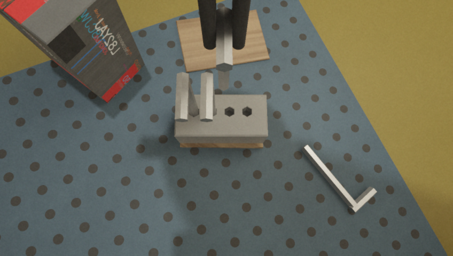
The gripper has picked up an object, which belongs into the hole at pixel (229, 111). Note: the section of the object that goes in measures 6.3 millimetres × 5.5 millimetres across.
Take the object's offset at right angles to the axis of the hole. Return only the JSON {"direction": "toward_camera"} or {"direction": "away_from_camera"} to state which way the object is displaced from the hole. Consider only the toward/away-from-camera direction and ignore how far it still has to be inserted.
{"direction": "away_from_camera"}
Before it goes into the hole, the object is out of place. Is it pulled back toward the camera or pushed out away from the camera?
Pushed out
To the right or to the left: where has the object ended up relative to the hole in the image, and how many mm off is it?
To the left, 3.7 mm
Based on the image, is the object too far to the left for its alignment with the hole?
Yes
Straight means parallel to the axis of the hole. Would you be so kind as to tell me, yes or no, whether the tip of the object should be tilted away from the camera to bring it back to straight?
Yes
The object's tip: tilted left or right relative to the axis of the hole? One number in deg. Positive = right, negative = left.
0
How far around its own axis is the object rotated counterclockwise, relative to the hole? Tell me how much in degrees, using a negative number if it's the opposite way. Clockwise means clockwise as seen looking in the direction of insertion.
0
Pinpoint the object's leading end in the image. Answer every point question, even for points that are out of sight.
(223, 85)
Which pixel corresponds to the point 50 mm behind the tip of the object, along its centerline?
(224, 26)
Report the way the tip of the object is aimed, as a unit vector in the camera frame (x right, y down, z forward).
[-0.01, 0.27, 0.96]
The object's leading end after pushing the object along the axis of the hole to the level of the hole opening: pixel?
(223, 100)
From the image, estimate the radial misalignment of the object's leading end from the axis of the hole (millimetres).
7.9 mm
